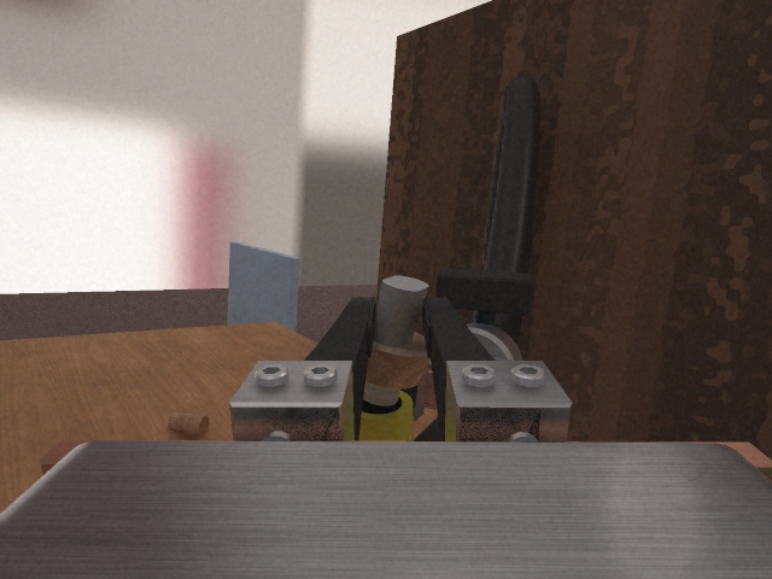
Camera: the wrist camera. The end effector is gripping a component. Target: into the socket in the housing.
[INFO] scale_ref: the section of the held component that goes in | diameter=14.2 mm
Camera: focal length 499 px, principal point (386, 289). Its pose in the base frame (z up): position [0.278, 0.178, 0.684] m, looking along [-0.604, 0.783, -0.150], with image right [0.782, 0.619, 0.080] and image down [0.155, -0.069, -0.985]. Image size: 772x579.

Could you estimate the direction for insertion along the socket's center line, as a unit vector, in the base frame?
[0.00, 0.15, -0.99]
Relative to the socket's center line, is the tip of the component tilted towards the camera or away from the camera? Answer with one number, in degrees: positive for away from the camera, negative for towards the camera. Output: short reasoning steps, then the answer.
If it were straight, the component would be seen about 63° from end-on
It's seen about 65° from end-on
Its tail end leans 65 - 63 = 2° away from the camera, so its tip points towards the camera
Answer: -2
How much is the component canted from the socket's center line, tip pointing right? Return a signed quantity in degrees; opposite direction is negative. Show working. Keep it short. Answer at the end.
Tip at (377, 396)
30 mm back along its center line: (398, 315)
If it were straight, that would be at (376, 314)
The difference has a component of 21.9 px right
At about 3.01 px/mm, that's 21.9 / 3.01 = 7.3 mm
Its tail end leans asin(7.3 / 30) = 14° that way, so its tip points left
Answer: -14
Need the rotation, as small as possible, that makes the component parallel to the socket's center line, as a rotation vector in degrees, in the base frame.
[10, -10, -1]
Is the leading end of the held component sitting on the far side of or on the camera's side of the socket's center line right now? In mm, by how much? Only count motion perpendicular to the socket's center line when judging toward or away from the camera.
far side, 0.5 mm
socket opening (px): (378, 402)
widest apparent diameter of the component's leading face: 39 px
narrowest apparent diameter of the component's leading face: 17 px
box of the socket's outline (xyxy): [356, 392, 401, 413]
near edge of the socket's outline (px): (378, 413)
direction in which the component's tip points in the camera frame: [-0.23, 0.95, 0.23]
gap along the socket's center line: 2.1 mm
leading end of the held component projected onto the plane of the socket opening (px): (377, 401)
